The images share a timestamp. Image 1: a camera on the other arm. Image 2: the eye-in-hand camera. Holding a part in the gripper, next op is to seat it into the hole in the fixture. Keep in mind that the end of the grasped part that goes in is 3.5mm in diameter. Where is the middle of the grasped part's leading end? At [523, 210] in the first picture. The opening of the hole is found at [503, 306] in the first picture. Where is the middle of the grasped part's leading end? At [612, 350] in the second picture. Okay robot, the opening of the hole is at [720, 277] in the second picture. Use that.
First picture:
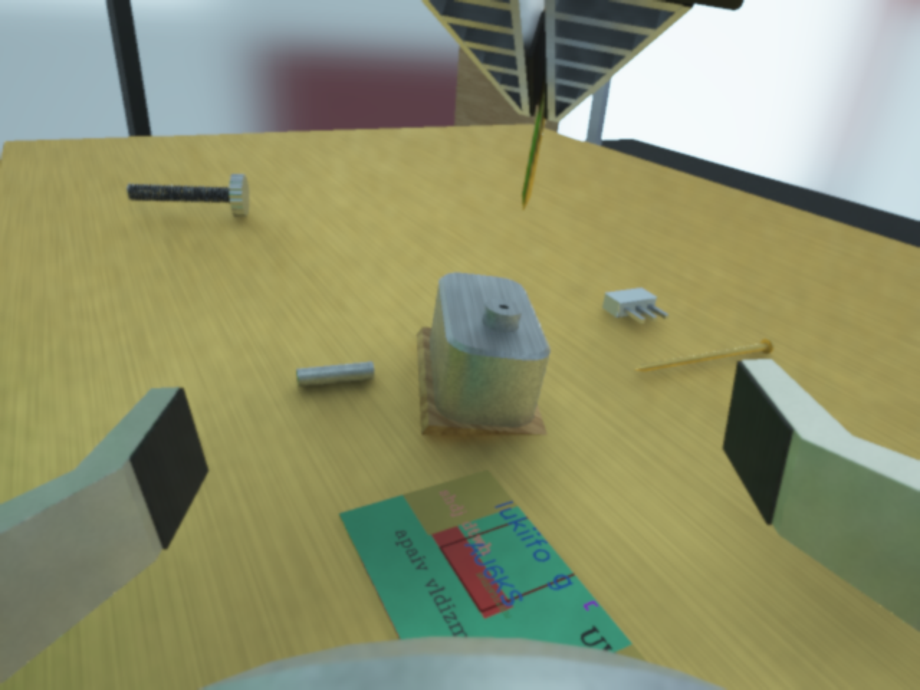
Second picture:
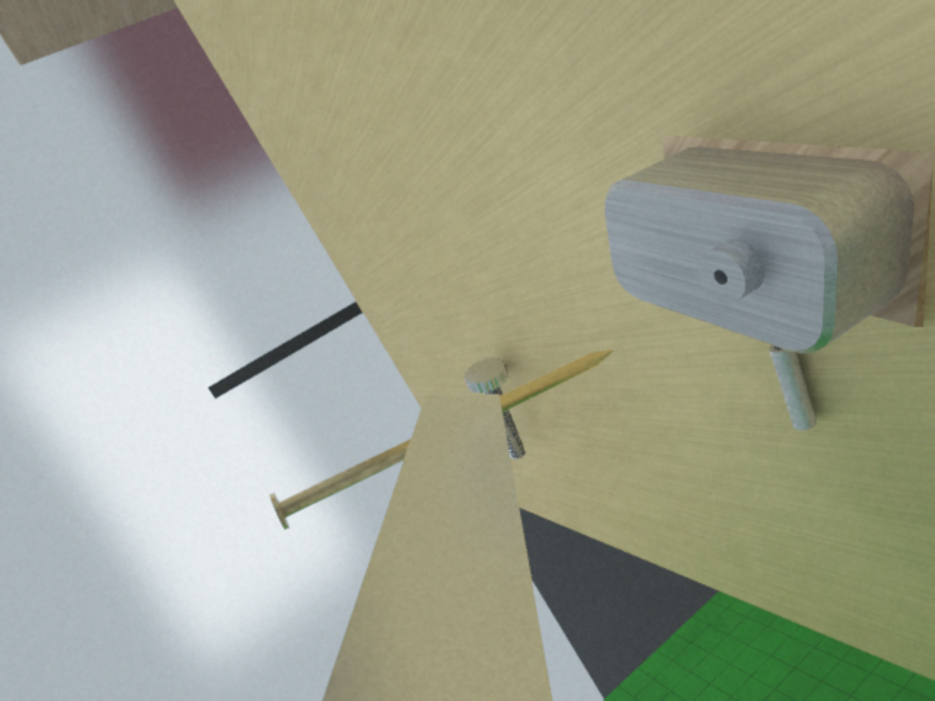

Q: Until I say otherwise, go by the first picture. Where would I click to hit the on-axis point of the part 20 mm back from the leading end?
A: [534, 152]
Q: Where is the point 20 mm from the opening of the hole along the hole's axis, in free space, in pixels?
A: [514, 258]
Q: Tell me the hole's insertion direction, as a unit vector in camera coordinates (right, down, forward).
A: [-0.16, 0.87, 0.46]
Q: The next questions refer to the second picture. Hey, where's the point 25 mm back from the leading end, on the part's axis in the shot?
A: [519, 395]
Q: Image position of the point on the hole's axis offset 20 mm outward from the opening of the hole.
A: [664, 310]
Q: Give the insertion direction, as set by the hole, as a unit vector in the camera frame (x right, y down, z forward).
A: [0.82, -0.44, 0.36]
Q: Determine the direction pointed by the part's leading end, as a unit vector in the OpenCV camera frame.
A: [0.88, -0.39, 0.27]
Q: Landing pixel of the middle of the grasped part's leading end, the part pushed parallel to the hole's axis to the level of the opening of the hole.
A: [727, 281]
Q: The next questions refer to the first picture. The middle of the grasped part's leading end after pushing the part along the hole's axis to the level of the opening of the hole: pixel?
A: [502, 309]
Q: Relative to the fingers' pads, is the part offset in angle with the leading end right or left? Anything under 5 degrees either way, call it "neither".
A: neither
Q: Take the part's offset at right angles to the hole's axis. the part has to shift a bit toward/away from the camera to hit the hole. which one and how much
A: away, 2 mm
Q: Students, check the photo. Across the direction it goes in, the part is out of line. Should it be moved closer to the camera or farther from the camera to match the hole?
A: Farther
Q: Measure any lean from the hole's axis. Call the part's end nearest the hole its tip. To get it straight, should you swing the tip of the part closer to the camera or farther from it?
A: farther
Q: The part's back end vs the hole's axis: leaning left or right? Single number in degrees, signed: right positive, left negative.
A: -1.1
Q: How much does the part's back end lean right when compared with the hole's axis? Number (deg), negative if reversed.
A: -1.1
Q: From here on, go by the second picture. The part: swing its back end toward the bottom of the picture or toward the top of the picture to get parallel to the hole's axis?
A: Down
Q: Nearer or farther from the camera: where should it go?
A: farther
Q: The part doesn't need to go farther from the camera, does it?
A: Yes, it does.
